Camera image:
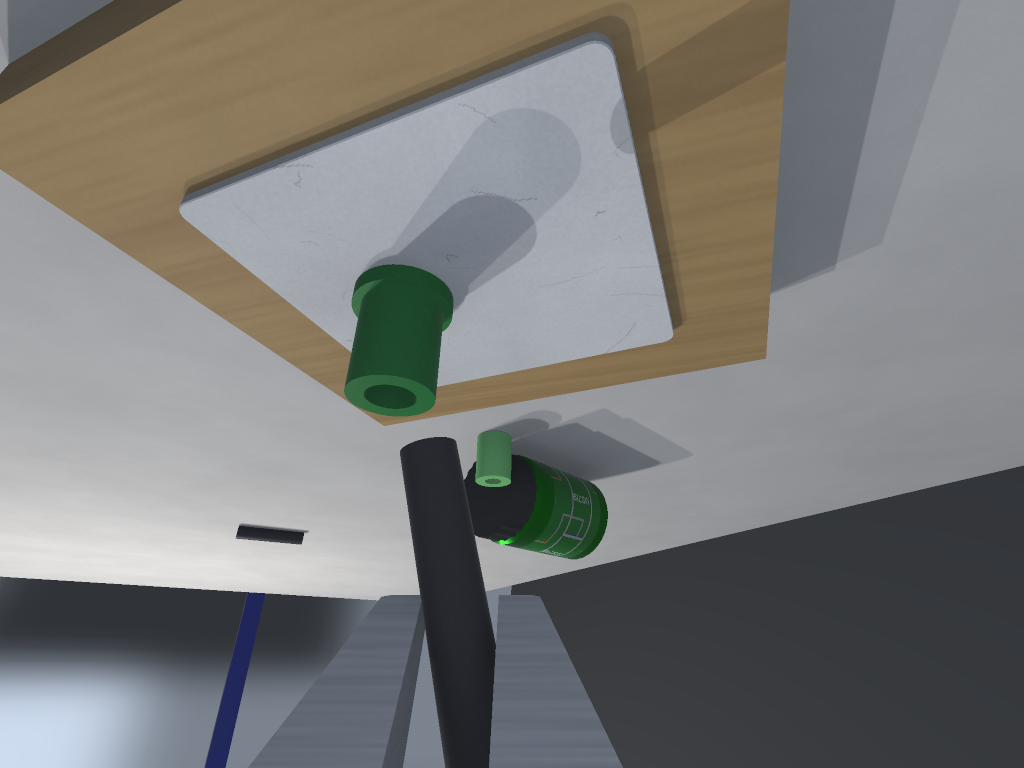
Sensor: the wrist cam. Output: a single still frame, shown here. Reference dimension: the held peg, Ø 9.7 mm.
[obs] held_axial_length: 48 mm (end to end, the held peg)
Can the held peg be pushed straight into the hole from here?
Not yet. Swing the held peg's tail end 14.1 degrees to the left, pivoting on its tip. Move the held peg 8 mm to the left and 13 mm away from the viewer. Then slide it straight in.
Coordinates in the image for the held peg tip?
(428, 448)
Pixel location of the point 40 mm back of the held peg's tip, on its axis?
(474, 716)
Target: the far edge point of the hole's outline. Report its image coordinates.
(390, 408)
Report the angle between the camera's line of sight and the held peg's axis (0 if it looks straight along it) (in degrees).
70.3 degrees
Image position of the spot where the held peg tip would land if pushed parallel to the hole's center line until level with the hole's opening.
(435, 371)
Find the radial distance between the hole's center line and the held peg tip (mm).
15 mm
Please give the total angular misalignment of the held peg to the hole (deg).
14.2 degrees
